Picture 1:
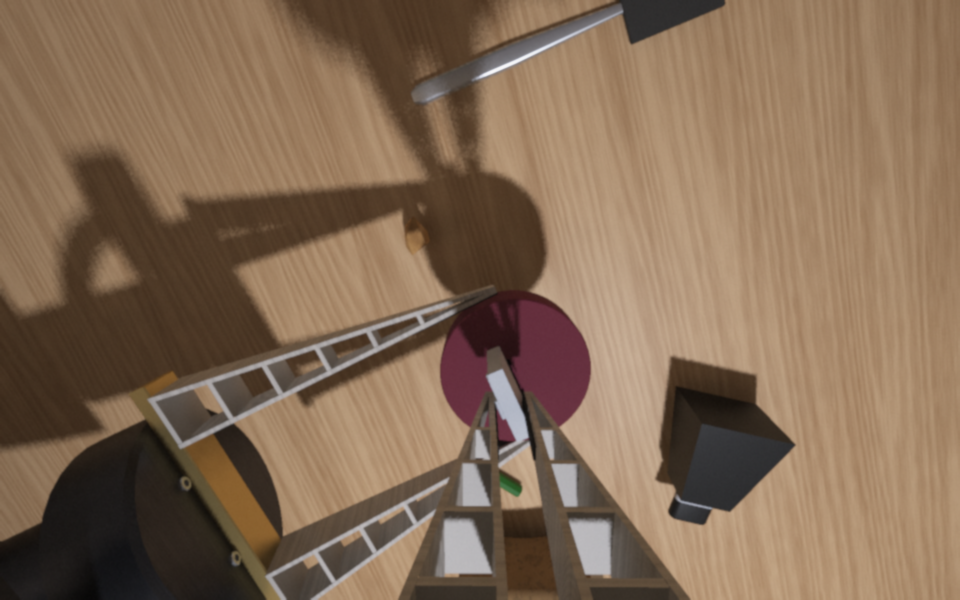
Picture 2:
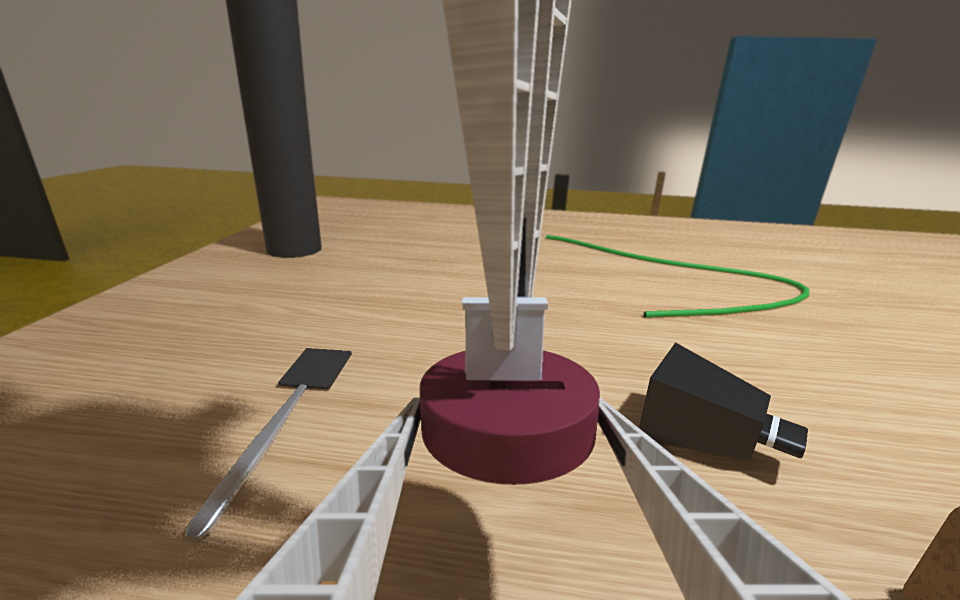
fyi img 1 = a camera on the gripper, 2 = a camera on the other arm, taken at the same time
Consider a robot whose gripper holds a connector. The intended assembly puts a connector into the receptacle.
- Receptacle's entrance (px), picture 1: (515, 388)
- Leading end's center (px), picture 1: (505, 375)
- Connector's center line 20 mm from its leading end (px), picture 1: (508, 399)
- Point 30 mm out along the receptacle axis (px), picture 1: (522, 427)
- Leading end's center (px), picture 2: (503, 376)
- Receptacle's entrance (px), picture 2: (526, 385)
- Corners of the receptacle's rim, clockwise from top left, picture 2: (489, 381), (562, 381), (565, 389), (489, 389)
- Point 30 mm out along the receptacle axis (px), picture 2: (530, 293)
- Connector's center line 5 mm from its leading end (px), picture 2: (503, 362)
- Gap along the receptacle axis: 3.5 mm
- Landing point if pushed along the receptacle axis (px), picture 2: (503, 386)
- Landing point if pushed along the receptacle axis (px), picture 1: (504, 372)
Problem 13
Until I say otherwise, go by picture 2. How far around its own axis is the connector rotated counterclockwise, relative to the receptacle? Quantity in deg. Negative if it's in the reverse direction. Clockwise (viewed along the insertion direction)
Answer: 0
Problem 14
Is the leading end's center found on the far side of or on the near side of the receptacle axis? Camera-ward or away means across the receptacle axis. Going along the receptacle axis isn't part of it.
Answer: Near side
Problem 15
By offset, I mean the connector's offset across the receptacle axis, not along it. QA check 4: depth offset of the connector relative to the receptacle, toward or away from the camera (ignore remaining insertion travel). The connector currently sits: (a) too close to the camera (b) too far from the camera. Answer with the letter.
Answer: a
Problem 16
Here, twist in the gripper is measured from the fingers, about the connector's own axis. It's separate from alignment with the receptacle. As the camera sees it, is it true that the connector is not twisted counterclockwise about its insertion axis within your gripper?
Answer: No
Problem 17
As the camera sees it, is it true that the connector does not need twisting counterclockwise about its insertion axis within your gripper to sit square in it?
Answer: Yes
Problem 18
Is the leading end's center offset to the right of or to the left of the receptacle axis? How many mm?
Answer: Left, 7.4 mm
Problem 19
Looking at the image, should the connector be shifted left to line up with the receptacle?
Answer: No
